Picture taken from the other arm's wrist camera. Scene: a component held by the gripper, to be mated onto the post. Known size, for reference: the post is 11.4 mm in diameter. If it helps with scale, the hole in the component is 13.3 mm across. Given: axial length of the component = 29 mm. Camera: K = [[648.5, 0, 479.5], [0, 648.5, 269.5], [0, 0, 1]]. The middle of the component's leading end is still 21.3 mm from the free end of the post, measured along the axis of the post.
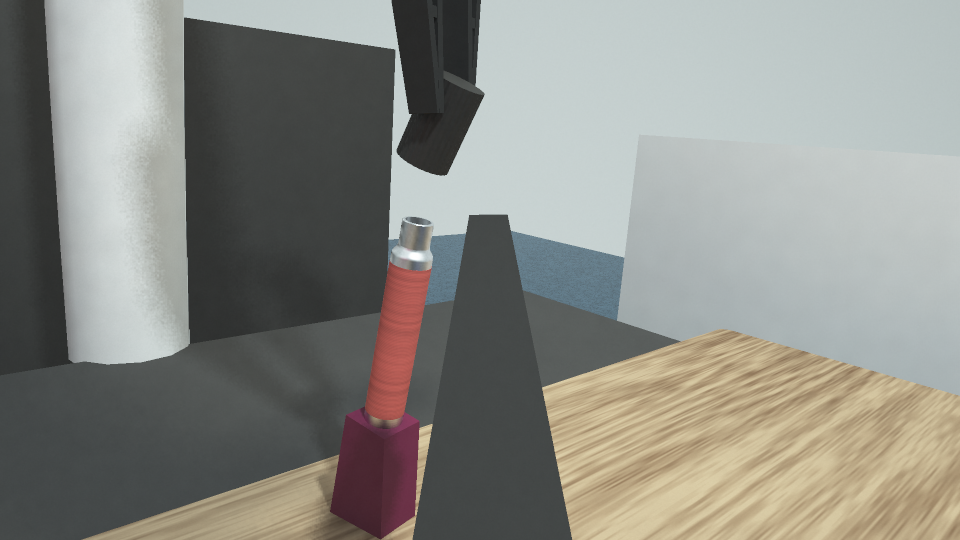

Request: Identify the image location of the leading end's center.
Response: (422, 161)
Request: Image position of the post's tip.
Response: (418, 220)
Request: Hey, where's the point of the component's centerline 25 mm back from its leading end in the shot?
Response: (452, 93)
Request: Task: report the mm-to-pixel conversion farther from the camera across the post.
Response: 0.7
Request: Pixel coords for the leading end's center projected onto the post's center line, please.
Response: (428, 161)
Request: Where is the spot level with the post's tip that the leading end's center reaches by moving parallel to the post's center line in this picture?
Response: (411, 221)
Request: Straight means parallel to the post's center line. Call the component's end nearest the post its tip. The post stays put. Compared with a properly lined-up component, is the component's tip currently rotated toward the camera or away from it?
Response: The tip is rotated 6.6° away from the camera.
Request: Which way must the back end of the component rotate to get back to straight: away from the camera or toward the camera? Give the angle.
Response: Away from the camera, 6.6°
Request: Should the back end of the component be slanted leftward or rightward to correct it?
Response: It should be slanted leftward.
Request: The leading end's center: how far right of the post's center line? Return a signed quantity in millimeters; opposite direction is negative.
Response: -2.3
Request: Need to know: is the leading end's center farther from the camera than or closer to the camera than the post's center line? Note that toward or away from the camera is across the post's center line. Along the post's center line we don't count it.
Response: closer
